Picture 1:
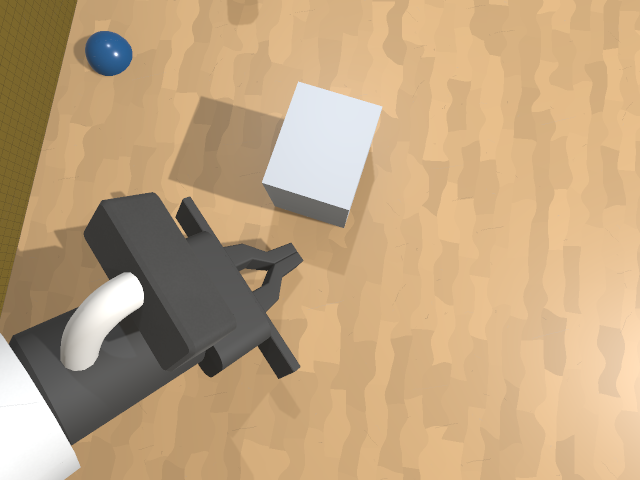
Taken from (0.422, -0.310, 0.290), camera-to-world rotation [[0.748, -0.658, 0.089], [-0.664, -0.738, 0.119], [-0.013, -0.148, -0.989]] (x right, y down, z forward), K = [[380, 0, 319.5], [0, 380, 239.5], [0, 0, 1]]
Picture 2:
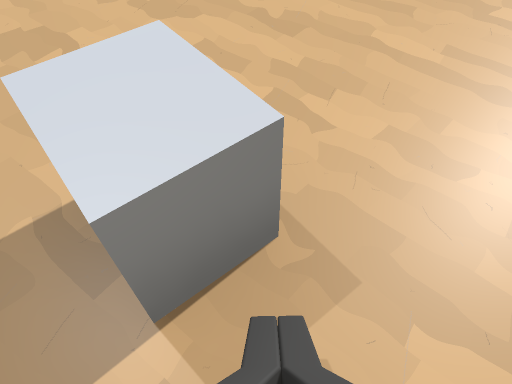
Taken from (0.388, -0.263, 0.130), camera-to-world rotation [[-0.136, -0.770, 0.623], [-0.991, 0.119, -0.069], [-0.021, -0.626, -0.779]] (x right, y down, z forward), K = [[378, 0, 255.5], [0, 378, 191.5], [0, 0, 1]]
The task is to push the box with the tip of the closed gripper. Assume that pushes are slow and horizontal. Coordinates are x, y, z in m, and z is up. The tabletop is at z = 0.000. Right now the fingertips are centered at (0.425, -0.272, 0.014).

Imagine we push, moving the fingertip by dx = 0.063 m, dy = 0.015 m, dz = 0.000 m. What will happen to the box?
It slides, and turns counterclockwise by about 25° (seen from above).

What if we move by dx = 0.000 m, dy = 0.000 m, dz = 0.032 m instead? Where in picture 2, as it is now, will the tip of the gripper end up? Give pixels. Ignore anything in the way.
(280, 292)

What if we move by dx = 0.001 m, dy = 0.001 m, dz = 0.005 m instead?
(272, 326)
